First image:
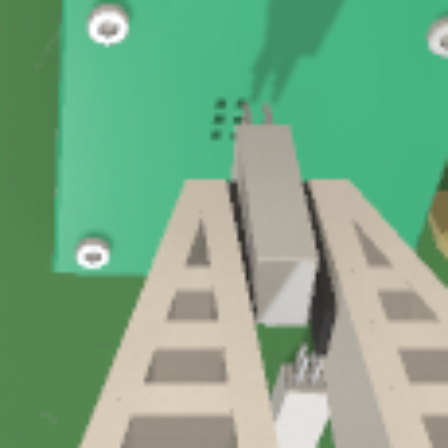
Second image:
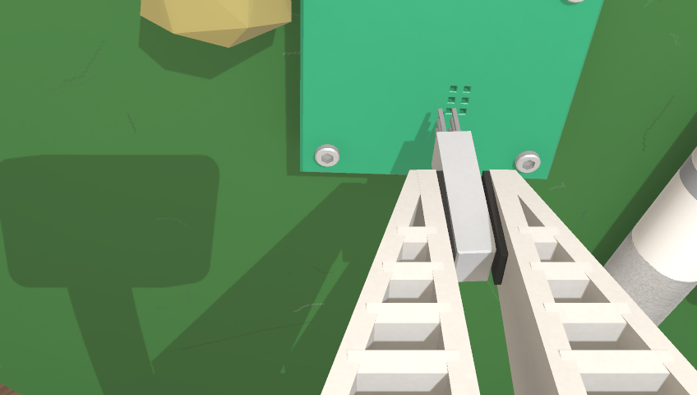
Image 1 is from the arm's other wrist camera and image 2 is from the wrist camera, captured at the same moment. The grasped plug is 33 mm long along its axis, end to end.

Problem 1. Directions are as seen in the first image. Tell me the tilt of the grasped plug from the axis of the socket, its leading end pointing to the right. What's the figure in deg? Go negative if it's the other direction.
1
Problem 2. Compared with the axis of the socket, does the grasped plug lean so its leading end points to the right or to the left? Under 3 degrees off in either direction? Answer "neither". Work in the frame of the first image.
neither
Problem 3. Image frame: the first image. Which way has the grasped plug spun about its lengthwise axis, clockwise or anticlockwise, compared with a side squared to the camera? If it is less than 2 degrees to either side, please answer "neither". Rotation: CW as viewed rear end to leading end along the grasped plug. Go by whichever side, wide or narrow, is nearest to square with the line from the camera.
Clockwise
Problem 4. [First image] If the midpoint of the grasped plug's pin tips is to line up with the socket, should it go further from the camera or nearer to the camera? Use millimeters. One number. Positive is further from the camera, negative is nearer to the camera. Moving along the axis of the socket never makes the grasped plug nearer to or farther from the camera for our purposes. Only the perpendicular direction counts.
1.3
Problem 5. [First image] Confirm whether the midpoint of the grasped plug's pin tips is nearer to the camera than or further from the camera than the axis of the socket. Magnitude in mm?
Nearer, 1.3 mm
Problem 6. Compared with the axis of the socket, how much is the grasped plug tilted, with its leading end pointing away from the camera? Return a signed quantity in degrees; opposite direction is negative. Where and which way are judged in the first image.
8
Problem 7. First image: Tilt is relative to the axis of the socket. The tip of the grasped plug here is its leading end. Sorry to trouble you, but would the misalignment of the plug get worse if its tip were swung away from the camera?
Yes
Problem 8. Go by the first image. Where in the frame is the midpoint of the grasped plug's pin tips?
[254, 124]
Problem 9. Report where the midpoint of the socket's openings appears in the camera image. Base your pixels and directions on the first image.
[229, 120]
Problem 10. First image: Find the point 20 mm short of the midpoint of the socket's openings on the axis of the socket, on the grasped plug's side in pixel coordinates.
[246, 228]
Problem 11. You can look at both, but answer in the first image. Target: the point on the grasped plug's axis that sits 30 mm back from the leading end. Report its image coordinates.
[279, 275]
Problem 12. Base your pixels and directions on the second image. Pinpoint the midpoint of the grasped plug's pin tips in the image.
[445, 119]
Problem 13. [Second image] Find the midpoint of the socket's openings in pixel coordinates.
[458, 100]
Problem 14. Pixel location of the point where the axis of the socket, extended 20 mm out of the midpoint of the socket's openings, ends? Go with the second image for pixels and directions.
[472, 170]
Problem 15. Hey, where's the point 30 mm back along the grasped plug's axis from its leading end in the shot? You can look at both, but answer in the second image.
[470, 252]
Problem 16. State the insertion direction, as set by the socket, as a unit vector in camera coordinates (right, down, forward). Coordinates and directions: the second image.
[0.00, -0.68, 0.73]
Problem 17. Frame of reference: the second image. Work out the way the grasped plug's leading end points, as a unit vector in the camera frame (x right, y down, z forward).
[-0.04, -0.77, 0.63]
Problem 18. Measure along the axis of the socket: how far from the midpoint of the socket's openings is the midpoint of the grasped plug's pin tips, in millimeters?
3.4 mm
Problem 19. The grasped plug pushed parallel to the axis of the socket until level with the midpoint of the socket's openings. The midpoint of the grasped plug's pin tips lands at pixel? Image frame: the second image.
[443, 108]
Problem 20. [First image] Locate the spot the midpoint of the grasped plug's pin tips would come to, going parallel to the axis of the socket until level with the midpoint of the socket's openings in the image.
[251, 108]
